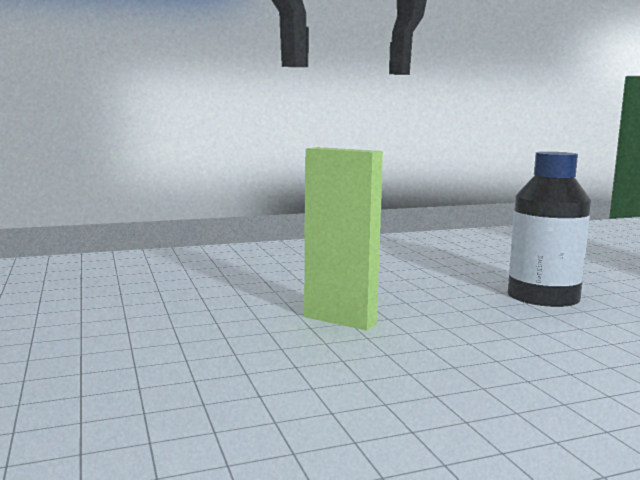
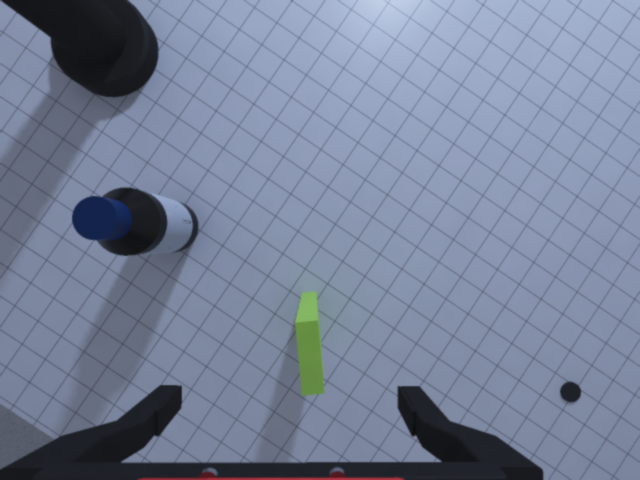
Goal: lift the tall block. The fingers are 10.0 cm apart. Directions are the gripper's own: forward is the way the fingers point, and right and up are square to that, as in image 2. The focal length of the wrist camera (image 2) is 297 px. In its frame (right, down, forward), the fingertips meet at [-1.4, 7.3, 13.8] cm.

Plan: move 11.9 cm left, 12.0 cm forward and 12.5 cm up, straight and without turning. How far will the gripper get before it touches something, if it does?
About 11.3 cm

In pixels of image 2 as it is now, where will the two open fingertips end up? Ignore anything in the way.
[107, 178] and [224, 180]

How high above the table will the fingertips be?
3.5 cm

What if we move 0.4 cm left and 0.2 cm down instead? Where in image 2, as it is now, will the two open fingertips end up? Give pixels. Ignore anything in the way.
[173, 400] and [388, 401]

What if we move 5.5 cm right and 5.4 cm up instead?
[302, 280] and [513, 282]

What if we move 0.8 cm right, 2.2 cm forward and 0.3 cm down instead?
[214, 381] and [400, 382]

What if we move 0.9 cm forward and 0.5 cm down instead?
[190, 397] and [392, 398]
